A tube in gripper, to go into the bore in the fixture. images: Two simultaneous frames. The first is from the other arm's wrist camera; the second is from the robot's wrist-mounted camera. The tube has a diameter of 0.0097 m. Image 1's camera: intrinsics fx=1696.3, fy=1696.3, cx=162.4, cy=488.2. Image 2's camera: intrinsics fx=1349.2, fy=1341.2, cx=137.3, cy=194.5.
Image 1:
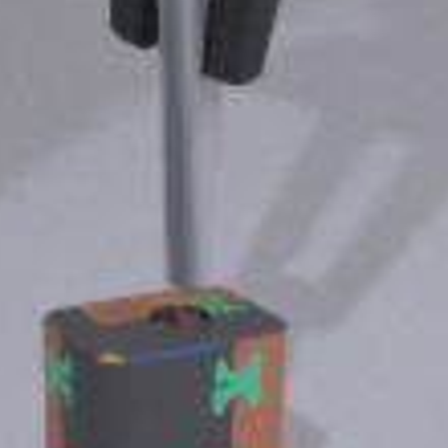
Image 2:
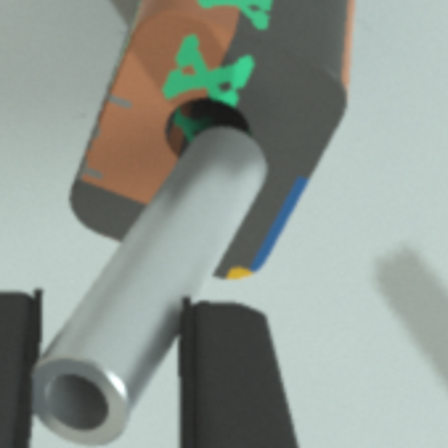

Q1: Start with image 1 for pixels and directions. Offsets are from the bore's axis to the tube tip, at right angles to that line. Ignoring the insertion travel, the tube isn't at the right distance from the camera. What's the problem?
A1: It's too close to the camera.
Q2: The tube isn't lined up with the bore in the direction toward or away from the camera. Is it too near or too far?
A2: Too near
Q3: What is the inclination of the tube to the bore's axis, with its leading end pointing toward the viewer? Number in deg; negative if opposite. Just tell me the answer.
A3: 12
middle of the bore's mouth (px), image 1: (180,316)
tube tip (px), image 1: (194,283)
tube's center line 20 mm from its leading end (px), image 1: (192,158)
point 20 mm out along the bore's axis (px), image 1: (181,197)
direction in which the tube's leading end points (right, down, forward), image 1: [0.03, 0.97, 0.24]
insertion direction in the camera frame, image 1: [-0.01, 0.90, 0.43]
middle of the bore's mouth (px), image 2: (207,134)
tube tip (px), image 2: (226,164)
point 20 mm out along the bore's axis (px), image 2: (185,232)
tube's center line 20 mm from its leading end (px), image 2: (175,245)
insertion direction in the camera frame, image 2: [0.16, -0.58, 0.80]
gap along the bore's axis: 6.3 mm
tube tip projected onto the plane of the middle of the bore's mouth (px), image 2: (231,136)
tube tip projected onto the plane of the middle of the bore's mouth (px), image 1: (194,320)
